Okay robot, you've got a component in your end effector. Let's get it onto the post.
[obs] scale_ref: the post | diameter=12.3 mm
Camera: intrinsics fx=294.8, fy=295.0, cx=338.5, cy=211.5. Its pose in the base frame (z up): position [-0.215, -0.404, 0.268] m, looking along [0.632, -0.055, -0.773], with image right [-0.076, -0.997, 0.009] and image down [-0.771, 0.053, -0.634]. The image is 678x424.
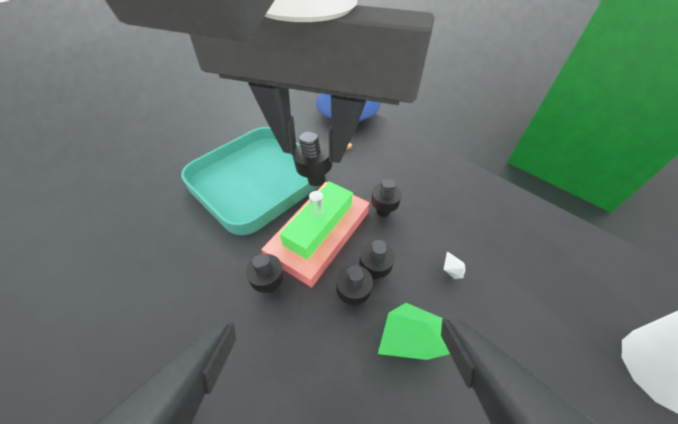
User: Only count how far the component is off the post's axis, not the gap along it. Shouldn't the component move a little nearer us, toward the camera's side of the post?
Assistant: Yes
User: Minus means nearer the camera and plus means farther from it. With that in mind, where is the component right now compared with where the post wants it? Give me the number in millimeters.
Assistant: +3.6 mm
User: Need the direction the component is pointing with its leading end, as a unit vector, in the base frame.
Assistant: [-0.04, -0.09, -1.00]
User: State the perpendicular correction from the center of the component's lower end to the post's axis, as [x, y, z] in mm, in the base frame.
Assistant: [-3.6, 1.7, 0.0]
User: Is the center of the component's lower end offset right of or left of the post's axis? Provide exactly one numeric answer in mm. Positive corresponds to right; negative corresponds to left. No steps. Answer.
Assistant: 1.8
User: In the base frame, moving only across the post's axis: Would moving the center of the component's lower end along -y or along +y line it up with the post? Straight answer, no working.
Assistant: +y
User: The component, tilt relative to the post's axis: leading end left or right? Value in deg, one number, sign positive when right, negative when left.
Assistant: 5
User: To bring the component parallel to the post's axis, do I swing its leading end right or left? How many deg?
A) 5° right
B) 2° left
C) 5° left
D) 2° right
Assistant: C
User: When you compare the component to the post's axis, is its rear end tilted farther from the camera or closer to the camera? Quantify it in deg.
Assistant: farther, 2°
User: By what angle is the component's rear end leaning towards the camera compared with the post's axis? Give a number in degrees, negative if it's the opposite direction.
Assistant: -2
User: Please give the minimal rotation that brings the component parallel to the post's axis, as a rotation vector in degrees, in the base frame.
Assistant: [5, -2, 0]
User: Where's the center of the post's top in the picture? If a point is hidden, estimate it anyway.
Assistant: (316, 196)
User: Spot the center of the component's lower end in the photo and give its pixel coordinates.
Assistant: (316, 180)
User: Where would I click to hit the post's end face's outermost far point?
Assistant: (315, 191)
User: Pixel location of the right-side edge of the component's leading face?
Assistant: (325, 179)
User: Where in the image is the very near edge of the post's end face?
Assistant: (316, 200)
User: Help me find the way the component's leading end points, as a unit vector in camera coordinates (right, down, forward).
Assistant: [0.09, 0.65, 0.75]
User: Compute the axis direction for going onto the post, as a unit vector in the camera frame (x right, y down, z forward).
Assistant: [-0.01, 0.63, 0.77]
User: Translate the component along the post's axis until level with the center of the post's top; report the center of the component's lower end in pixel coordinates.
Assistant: (317, 193)
